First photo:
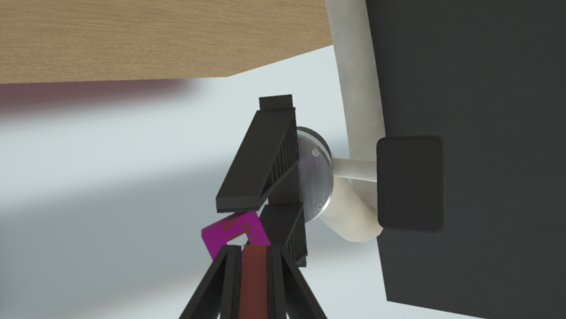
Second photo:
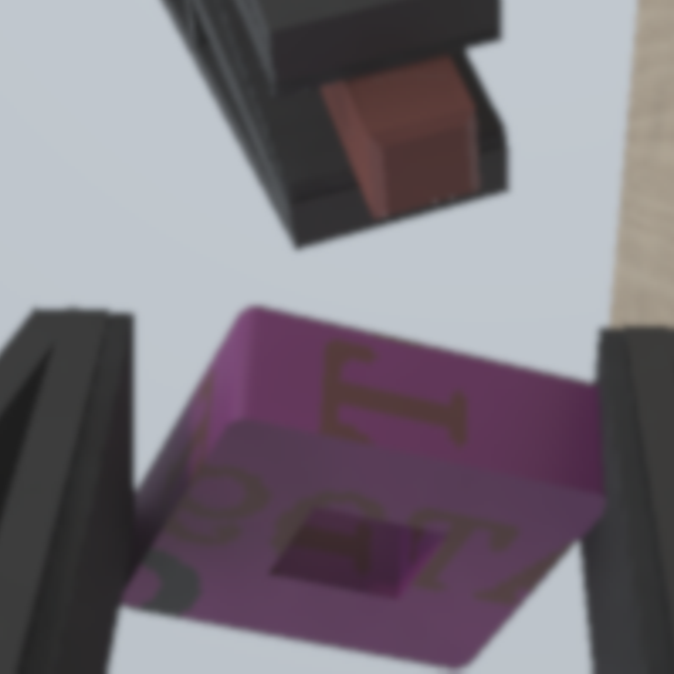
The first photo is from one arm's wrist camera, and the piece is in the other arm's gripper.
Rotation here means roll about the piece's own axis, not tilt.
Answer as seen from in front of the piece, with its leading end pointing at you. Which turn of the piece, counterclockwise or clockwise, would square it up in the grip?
Clockwise
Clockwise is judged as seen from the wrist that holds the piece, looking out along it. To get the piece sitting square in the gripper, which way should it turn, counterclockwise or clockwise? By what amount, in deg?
19 deg counterclockwise
